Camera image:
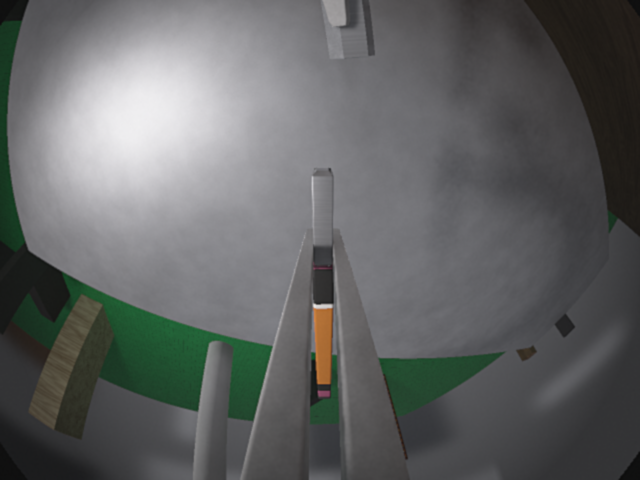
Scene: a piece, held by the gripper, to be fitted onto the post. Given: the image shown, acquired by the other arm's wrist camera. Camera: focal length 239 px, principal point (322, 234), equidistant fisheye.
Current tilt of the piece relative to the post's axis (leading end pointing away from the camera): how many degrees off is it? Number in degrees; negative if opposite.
18
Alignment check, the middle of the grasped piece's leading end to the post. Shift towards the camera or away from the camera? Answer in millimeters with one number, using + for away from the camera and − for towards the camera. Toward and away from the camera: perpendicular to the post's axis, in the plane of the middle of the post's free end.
-1.5
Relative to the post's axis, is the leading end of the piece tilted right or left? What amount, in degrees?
right, 7 degrees
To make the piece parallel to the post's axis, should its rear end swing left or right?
right
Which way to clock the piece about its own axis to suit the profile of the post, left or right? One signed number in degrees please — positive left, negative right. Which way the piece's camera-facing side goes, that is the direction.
1
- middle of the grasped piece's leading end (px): (352, 57)
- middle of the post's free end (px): (322, 169)
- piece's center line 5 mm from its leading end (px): (350, 41)
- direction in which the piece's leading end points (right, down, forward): [0.14, 0.71, 0.69]
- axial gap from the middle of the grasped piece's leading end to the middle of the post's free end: 34.0 mm
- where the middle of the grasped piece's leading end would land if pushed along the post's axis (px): (351, 168)
